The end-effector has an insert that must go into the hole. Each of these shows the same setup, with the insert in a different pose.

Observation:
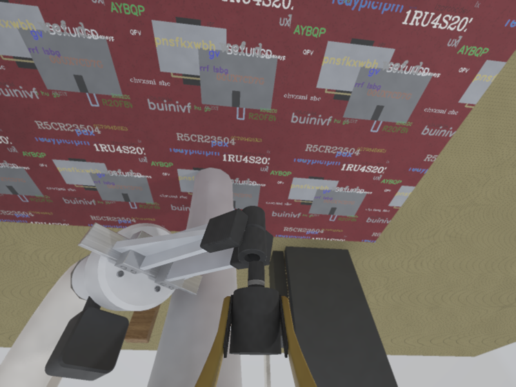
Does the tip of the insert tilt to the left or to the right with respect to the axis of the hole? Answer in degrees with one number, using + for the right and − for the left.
1
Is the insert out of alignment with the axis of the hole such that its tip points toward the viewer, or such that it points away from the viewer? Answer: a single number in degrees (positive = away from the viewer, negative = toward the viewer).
-11
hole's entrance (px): [252, 258]
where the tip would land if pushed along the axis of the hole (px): [256, 255]
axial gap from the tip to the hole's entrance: 4.7 mm

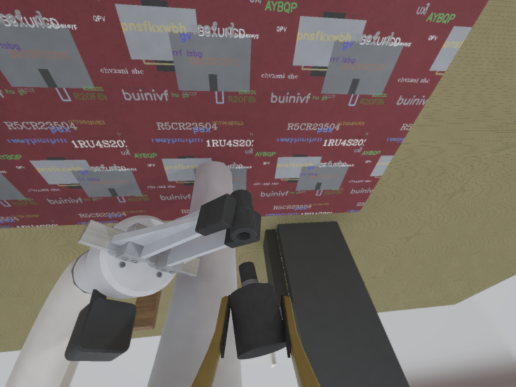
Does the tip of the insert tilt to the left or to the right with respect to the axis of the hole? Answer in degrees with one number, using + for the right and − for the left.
-7
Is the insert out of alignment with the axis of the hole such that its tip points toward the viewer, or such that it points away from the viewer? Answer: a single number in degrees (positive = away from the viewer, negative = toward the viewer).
0
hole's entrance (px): [243, 236]
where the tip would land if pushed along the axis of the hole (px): [243, 231]
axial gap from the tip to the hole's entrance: 20.5 mm

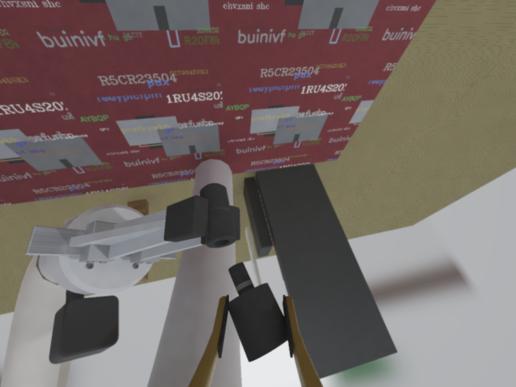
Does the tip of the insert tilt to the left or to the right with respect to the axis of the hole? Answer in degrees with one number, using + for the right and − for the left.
-13
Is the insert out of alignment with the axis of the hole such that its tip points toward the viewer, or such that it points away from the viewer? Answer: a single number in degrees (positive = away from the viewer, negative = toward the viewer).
1
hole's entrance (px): [221, 243]
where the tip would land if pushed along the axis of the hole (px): [231, 241]
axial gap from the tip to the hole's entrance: 12.8 mm

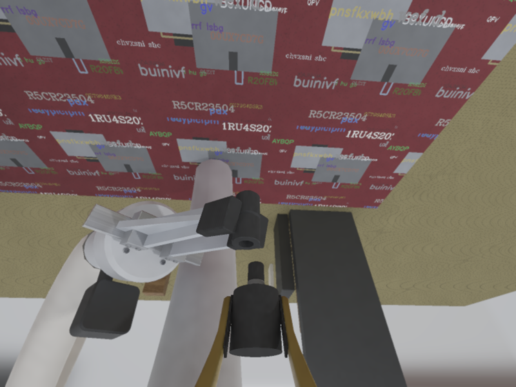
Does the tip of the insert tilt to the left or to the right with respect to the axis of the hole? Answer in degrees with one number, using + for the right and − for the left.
0
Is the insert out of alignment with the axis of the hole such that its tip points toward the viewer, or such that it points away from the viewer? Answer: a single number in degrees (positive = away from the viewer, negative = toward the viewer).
5
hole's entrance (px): [246, 244]
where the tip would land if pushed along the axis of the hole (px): [256, 243]
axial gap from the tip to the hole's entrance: 11.4 mm
